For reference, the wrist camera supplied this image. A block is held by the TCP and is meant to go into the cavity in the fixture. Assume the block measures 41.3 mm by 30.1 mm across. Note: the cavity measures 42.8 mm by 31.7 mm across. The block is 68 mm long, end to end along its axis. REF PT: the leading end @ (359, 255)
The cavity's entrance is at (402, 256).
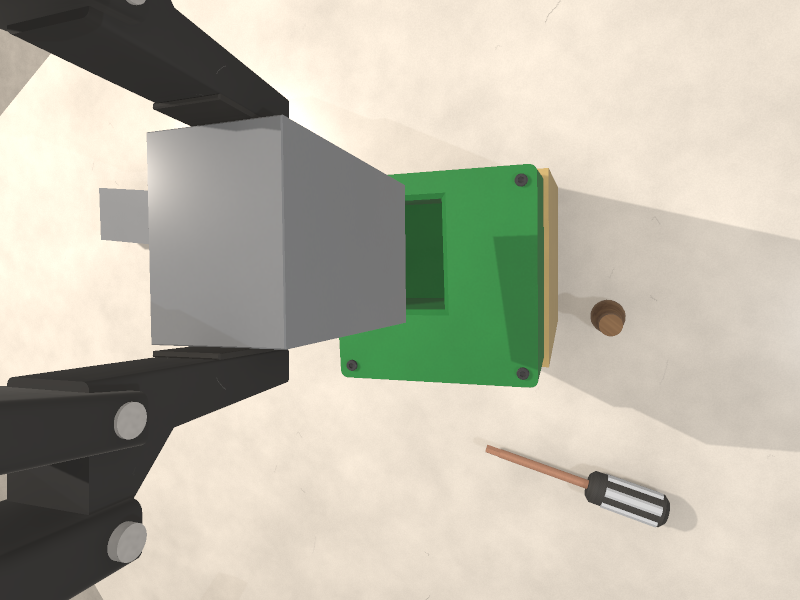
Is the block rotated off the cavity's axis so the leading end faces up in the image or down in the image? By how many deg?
6° down
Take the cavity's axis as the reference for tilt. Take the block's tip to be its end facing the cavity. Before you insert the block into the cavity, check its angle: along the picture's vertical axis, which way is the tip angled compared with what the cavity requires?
Down
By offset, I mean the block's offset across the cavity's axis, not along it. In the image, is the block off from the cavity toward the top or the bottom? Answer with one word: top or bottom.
top
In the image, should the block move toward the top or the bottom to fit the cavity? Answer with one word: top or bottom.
bottom
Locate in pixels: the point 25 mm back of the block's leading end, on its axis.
(321, 250)
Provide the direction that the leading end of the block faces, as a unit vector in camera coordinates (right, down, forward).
[0.32, -0.03, 0.95]
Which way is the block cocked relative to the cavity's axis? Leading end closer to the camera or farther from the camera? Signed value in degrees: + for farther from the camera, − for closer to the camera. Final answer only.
1
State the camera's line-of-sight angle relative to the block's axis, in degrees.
24
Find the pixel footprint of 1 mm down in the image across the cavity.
2.6
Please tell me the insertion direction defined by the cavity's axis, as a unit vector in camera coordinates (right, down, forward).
[0.31, -0.14, 0.94]
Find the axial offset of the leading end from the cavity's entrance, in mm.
44.3
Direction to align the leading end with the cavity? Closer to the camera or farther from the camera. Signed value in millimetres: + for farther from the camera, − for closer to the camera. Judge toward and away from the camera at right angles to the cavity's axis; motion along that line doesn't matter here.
1.1
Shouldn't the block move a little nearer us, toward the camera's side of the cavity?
No
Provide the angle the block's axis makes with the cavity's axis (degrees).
6
